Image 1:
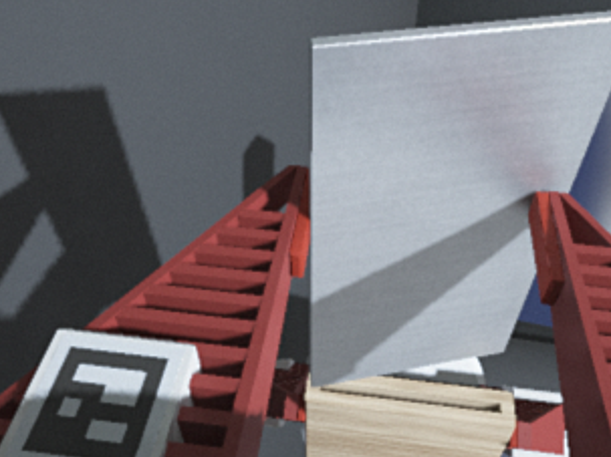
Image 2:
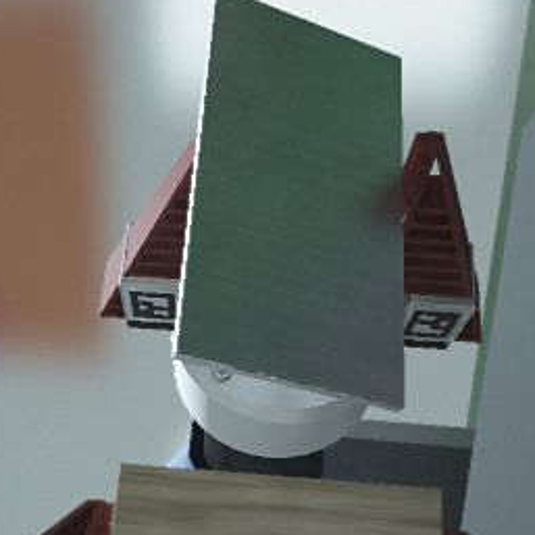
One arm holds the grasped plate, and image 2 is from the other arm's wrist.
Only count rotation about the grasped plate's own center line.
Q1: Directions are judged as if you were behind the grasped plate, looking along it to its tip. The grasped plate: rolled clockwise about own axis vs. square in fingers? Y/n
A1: no
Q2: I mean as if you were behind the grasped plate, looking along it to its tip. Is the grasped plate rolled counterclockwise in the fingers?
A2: yes
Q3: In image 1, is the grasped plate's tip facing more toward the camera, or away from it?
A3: away
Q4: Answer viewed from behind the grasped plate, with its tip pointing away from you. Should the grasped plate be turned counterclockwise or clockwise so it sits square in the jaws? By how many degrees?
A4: clockwise, 18°
